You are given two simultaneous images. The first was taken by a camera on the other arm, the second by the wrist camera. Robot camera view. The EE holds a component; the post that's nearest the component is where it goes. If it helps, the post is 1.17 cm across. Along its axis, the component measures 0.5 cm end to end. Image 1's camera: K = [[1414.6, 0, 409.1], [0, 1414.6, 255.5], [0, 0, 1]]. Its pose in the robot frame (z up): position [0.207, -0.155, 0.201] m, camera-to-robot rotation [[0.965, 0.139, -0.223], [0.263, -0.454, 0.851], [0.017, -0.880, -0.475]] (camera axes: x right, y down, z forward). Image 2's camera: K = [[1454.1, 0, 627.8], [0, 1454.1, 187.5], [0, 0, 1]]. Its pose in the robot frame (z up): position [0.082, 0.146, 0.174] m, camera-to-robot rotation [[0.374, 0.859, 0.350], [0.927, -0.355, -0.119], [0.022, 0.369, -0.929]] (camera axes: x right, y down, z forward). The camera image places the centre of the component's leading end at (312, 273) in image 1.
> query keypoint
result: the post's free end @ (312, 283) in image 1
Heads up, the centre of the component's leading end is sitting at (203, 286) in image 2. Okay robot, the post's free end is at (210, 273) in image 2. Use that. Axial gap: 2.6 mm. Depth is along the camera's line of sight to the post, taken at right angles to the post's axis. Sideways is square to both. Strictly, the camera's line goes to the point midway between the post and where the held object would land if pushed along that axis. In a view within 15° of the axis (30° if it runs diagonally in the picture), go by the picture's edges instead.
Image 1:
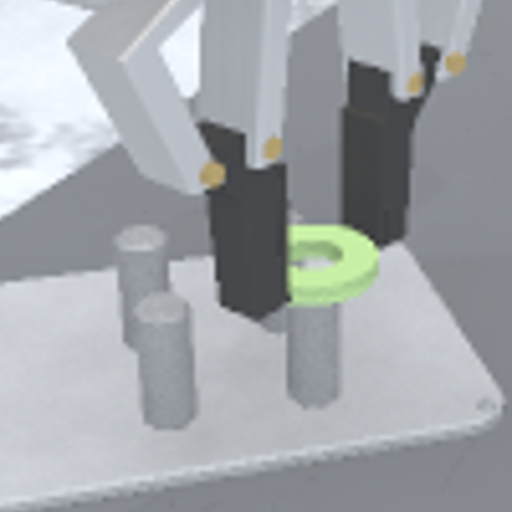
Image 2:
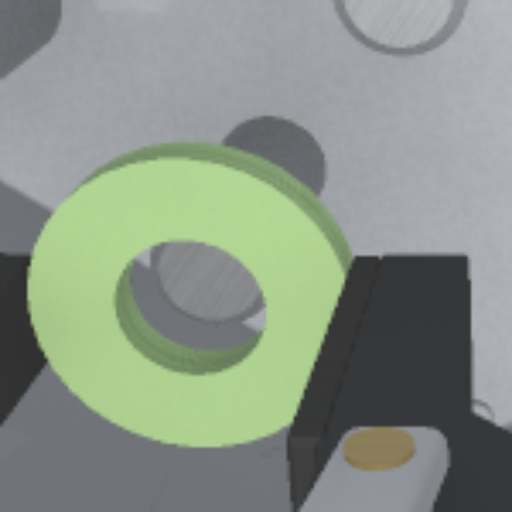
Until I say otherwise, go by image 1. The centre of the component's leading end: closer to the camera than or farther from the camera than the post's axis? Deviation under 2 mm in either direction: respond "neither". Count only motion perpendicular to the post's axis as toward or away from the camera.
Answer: neither

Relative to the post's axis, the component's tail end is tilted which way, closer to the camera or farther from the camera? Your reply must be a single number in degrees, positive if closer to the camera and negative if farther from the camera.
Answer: 0
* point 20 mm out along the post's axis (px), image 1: (311, 198)
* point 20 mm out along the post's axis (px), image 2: (148, 382)
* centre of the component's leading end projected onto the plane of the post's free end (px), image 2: (210, 273)
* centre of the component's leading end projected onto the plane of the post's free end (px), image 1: (312, 283)
